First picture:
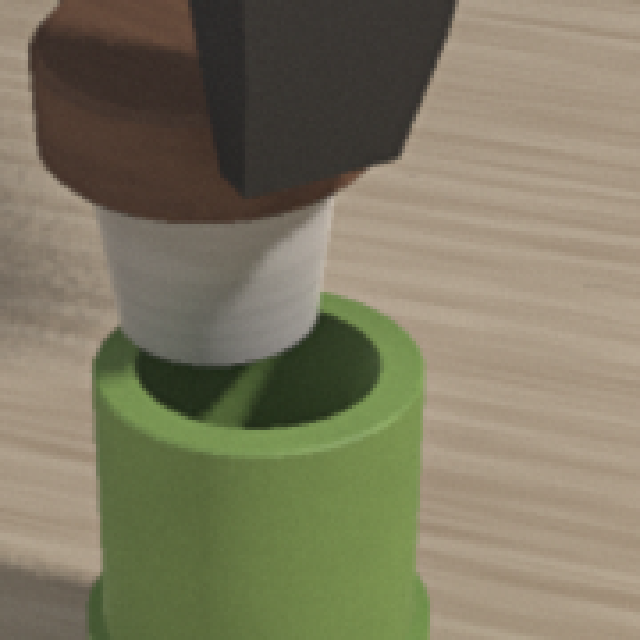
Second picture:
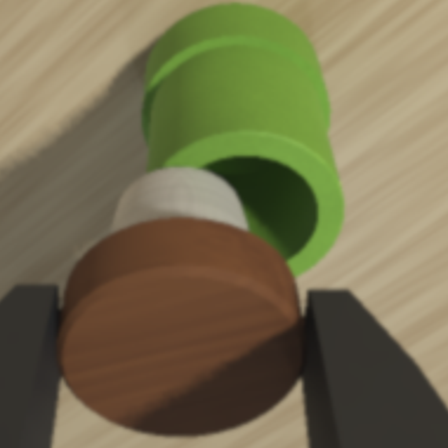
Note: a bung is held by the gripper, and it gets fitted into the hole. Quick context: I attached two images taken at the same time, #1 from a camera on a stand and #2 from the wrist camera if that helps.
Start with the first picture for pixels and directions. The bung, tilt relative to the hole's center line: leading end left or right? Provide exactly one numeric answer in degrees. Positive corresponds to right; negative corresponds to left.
+1
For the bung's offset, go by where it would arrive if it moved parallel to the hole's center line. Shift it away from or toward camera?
Toward
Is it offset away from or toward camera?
Away
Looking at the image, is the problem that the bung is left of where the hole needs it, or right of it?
It's left of it.
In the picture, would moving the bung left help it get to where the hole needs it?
No
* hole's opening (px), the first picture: (258, 363)
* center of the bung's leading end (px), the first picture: (217, 309)
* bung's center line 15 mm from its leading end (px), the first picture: (213, 184)
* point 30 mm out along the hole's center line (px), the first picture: (258, 92)
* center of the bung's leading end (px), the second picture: (179, 216)
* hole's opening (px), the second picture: (243, 216)
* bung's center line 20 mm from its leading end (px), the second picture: (181, 302)
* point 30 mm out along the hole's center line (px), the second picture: (254, 348)
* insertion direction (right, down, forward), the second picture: [0.02, -0.51, 0.86]
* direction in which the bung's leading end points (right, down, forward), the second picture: [-0.01, -0.54, 0.84]
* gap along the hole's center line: 1 mm
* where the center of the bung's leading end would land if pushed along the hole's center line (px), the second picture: (179, 214)
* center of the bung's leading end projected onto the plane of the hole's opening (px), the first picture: (217, 315)
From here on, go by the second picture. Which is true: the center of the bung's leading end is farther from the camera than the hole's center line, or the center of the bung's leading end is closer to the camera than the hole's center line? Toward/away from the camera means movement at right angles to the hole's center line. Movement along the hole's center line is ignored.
closer
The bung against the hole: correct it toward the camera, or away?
away
